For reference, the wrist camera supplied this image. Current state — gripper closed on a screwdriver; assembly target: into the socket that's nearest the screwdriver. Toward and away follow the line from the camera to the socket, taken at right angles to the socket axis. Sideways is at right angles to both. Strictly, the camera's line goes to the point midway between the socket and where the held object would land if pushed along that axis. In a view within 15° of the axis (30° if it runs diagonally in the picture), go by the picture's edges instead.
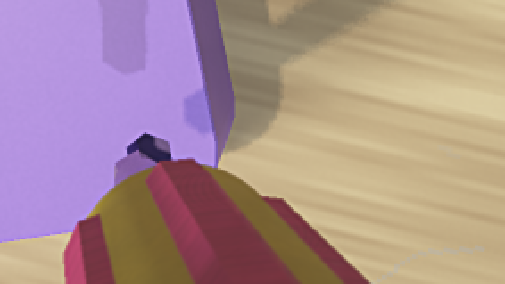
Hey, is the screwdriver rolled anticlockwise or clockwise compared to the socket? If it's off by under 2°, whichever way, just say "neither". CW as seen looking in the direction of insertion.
clockwise
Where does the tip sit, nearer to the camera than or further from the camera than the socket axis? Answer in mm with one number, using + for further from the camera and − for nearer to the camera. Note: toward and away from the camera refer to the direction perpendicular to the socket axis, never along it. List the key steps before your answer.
Tip at (136, 175), socket at (149, 156)
Gap along the axis ≈ 19.0 mm
Pushed straight in, it lands at (158, 131)
Its miss has a component of 26.3 px nearer to the camera
Scale that way ≈ 6.72 px/mm
Offset = 26.3 / 6.72 = 3.9 mm
Answer: -3.9
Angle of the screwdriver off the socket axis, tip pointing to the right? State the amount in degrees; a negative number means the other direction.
-6
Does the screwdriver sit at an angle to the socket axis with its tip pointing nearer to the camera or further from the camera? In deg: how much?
further, 17°
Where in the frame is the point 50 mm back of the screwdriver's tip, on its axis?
(161, 231)
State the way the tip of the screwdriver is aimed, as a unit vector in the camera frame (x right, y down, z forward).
[-0.10, 0.10, 0.99]
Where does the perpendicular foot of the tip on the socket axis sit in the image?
(127, 202)
